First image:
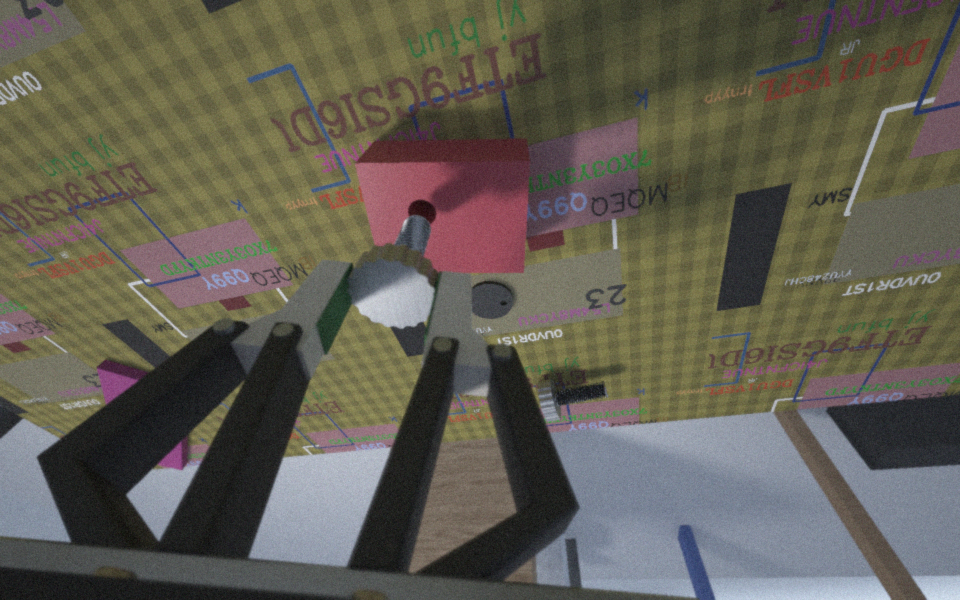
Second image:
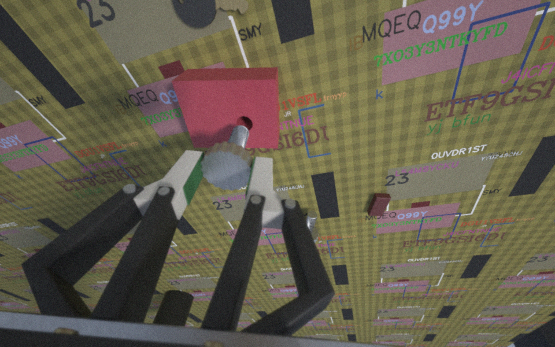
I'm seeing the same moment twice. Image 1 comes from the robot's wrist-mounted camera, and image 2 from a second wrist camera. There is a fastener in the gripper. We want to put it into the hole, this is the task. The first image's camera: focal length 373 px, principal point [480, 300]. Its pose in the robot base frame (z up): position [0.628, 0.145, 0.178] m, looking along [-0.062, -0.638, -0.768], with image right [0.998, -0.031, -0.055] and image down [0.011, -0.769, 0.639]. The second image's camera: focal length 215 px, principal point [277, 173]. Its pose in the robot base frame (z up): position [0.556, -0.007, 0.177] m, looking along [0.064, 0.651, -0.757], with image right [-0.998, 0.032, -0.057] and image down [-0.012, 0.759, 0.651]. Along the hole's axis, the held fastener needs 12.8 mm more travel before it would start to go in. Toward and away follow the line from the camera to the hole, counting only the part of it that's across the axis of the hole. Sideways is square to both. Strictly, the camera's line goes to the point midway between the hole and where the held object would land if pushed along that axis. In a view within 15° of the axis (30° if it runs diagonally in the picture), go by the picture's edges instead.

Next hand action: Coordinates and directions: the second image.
It's lined up and straight, so slide it straight in.
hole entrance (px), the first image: [422, 213]
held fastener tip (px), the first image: [417, 227]
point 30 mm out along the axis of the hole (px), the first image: [408, 249]
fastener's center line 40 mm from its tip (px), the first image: [395, 287]
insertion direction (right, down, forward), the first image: [0.05, -0.64, 0.77]
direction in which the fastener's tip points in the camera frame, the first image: [0.06, -0.64, 0.76]
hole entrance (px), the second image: [244, 123]
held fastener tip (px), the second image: [241, 132]
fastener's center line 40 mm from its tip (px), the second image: [228, 167]
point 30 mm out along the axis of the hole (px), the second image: [236, 145]
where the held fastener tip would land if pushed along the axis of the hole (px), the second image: [244, 123]
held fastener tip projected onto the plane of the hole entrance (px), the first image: [422, 213]
